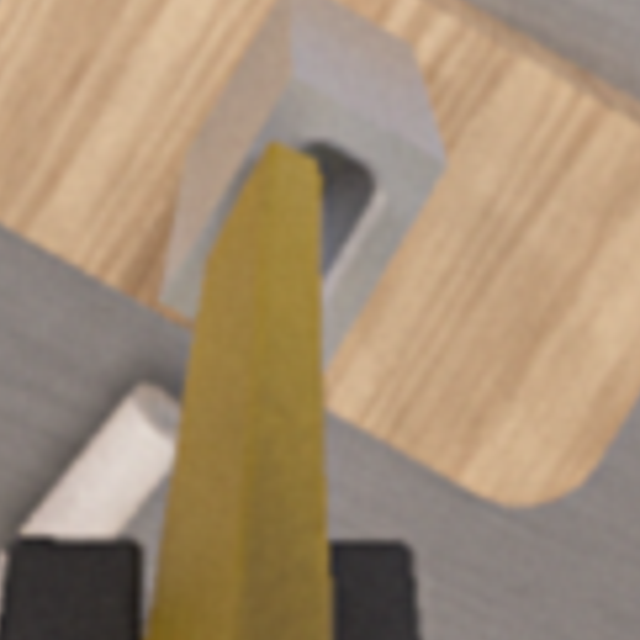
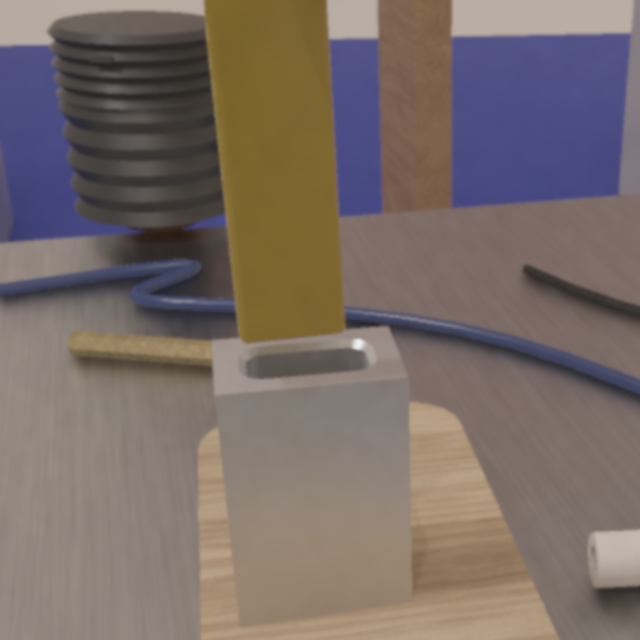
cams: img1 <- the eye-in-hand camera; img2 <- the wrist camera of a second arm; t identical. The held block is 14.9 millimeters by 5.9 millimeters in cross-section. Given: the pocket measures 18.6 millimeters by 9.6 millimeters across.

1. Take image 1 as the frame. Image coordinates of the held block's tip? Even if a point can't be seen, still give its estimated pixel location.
[261, 214]
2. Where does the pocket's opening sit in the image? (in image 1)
[303, 233]
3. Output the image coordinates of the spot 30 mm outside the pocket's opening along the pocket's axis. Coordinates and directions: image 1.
[308, 385]
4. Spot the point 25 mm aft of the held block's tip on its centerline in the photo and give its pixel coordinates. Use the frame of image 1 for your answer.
[252, 333]
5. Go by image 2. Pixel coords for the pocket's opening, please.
[307, 358]
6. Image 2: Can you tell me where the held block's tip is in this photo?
[292, 331]
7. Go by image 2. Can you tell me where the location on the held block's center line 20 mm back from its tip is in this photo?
[281, 199]
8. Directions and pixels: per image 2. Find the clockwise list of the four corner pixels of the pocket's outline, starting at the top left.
[244, 350], [363, 340], [372, 366], [247, 377]
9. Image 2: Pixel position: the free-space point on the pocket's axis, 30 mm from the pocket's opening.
[295, 168]
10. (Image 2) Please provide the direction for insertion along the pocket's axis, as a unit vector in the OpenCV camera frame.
[-0.04, 0.89, 0.45]
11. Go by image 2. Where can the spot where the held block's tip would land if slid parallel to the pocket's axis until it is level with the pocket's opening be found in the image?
[295, 378]
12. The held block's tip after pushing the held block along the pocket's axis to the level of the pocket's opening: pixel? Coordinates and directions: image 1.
[263, 184]
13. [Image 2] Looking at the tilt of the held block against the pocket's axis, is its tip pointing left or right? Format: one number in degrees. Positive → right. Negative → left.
1
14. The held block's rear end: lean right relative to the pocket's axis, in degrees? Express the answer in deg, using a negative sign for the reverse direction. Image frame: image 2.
-1
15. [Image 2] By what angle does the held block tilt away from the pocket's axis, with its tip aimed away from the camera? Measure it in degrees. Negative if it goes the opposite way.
1
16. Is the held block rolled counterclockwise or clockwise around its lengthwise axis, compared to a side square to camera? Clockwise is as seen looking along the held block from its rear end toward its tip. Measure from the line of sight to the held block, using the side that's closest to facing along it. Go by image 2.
Counterclockwise
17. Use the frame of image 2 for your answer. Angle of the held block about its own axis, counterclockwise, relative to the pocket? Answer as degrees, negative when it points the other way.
2
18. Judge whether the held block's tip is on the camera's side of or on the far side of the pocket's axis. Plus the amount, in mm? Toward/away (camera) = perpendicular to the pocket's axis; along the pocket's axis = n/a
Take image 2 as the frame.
6.5 mm to the camera's side
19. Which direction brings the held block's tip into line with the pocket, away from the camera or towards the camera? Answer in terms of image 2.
Away
